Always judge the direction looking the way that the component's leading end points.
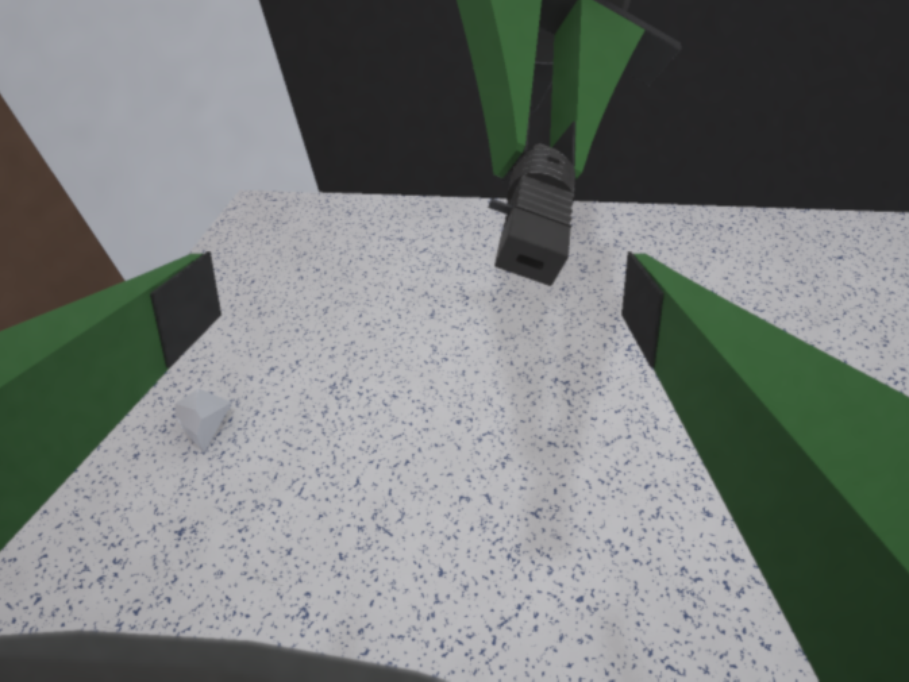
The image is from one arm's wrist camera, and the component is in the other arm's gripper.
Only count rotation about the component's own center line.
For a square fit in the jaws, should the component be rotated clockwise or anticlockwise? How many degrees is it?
9° anticlockwise

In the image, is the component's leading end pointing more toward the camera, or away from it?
Toward
